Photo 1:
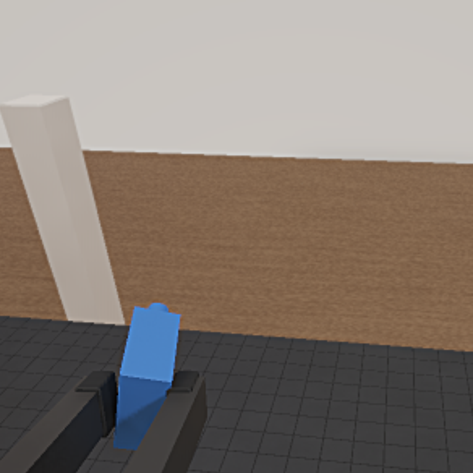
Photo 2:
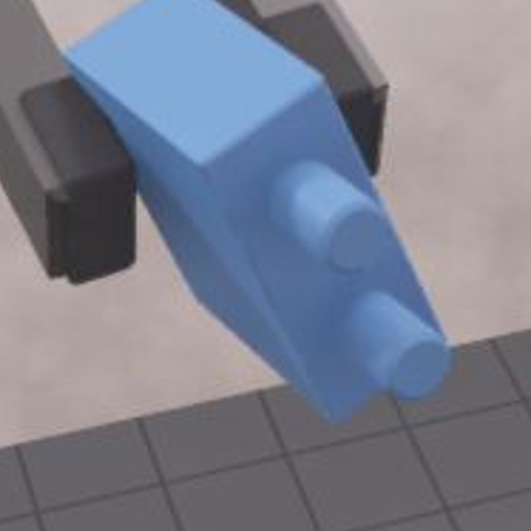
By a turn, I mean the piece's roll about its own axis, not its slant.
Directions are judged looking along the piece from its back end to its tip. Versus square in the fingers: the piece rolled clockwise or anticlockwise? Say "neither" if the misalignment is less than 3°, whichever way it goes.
clockwise
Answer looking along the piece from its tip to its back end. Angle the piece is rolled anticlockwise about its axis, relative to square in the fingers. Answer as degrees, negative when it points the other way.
17
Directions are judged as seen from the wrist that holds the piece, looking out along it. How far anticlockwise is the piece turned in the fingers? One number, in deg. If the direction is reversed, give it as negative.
-17
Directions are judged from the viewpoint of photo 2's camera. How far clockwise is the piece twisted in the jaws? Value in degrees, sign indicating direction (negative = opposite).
-17
